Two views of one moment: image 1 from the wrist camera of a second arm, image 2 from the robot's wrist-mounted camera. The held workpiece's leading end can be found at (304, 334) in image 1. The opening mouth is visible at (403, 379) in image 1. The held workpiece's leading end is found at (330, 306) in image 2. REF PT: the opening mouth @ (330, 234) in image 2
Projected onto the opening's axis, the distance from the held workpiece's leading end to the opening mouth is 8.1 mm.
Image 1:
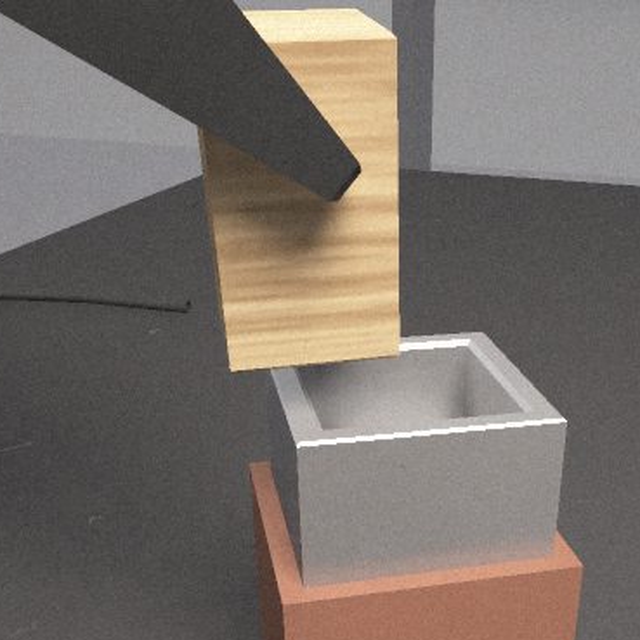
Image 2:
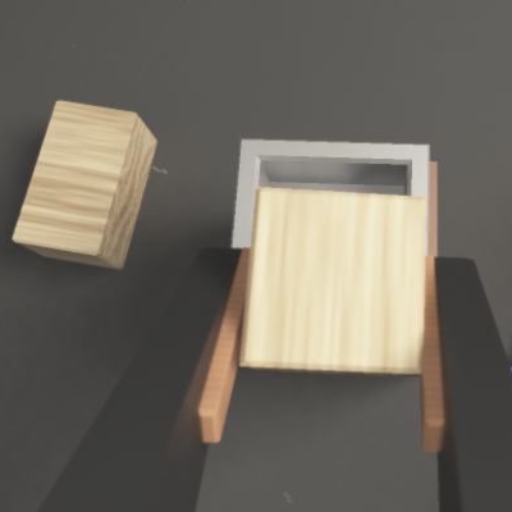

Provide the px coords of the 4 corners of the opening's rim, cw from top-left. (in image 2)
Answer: (259, 159), (407, 163), (405, 313), (247, 309)
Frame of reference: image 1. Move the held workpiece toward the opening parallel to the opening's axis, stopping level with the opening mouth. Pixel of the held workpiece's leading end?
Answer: (307, 389)
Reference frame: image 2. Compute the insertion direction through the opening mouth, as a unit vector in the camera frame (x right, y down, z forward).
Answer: [-0.02, 0.33, 0.94]
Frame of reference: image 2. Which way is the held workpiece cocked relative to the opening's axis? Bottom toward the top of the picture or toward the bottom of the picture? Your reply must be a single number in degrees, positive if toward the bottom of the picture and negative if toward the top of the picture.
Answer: -2
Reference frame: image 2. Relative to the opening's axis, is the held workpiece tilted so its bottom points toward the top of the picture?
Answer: Yes
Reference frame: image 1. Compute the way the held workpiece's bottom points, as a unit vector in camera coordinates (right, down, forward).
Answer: [0.00, 0.83, 0.56]
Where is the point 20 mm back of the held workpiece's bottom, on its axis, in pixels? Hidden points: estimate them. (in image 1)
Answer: (294, 183)
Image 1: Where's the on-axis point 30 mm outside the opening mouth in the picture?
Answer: (405, 160)
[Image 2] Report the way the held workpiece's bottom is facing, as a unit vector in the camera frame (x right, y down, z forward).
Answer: [-0.08, 0.29, 0.95]
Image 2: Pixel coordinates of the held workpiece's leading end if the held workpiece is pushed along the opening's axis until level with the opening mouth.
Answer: (332, 312)
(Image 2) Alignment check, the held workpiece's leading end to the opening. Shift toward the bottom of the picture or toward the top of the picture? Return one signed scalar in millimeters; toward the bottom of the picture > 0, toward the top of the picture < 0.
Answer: -14
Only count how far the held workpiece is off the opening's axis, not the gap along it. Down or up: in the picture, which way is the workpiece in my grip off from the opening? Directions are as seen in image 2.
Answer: down
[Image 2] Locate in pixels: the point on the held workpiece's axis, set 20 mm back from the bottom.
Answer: (333, 293)
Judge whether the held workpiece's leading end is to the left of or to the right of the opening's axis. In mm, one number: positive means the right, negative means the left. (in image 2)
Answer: +1
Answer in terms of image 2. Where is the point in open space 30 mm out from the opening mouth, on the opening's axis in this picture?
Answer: (322, 190)
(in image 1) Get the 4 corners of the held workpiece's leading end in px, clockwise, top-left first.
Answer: (223, 312), (364, 300), (394, 357), (235, 373)
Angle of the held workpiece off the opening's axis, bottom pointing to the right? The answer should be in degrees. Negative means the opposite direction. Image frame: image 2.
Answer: -4
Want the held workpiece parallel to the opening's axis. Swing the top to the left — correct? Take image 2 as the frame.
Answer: Yes
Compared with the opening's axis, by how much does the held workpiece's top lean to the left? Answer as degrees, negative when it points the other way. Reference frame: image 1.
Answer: +1
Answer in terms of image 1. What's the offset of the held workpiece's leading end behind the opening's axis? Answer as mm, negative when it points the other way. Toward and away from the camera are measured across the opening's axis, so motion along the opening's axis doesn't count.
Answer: -4
